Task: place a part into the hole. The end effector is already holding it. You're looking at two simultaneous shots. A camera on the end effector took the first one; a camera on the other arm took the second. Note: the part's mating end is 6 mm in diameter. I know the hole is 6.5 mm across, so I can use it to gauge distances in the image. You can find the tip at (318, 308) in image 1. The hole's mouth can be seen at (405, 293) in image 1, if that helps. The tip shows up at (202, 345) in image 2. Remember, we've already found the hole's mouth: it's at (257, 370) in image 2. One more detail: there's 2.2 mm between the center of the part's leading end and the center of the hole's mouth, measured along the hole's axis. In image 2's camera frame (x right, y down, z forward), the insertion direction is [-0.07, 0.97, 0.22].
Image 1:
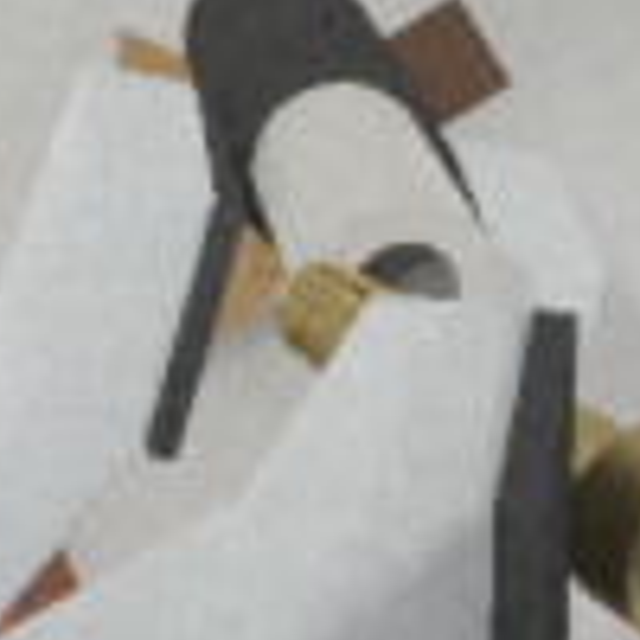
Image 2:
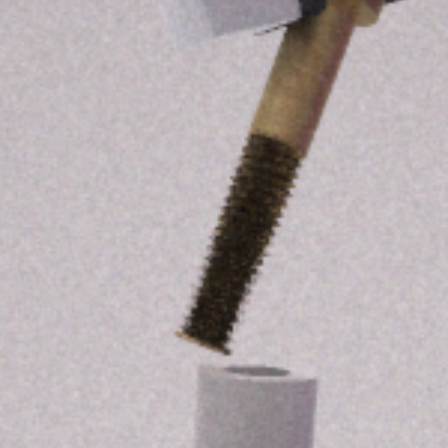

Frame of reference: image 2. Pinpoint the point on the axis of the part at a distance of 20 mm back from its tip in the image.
(278, 142)

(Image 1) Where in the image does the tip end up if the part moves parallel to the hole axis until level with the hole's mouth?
(312, 294)

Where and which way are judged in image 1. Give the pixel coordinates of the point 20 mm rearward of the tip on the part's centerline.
(498, 420)

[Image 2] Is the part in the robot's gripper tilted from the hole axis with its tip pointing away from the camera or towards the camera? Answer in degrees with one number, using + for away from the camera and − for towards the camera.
-7

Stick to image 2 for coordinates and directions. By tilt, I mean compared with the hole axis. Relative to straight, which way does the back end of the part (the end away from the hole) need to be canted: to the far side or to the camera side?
Camera side

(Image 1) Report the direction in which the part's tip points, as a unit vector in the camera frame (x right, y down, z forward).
[-0.60, -0.25, 0.76]

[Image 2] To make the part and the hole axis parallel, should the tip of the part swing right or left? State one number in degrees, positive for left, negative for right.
-17

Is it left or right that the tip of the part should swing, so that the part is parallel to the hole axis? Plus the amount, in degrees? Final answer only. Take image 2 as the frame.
17° right

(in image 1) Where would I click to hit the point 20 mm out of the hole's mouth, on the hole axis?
(476, 433)

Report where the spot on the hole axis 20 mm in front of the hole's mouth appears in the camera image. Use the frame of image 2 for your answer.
(271, 153)

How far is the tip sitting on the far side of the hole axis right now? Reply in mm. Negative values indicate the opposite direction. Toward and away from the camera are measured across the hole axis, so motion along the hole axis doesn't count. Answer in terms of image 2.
-1

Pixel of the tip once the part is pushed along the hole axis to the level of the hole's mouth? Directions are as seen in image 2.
(201, 368)

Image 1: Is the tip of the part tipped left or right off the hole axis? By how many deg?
18° left

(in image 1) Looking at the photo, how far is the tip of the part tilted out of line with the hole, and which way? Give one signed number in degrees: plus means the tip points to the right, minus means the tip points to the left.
-18°
